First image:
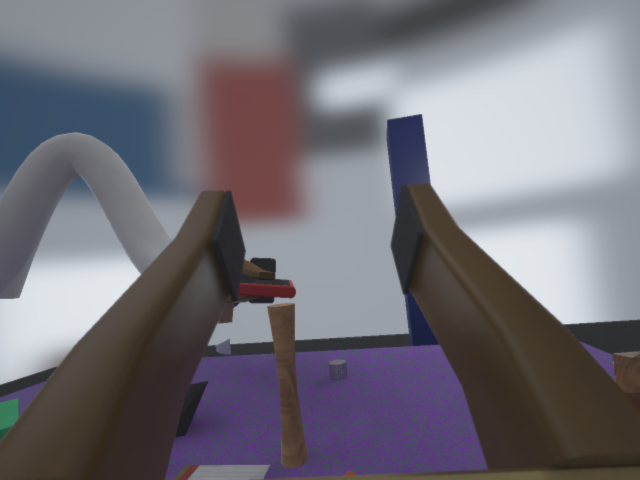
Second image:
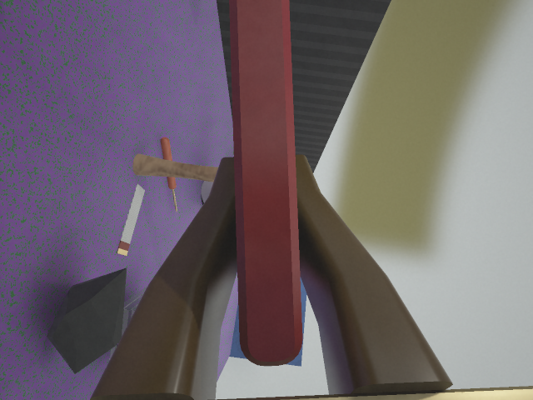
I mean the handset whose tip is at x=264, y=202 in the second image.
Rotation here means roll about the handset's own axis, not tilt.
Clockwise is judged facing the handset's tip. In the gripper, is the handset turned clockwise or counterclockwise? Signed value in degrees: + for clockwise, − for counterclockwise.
0
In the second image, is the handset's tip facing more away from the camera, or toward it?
away
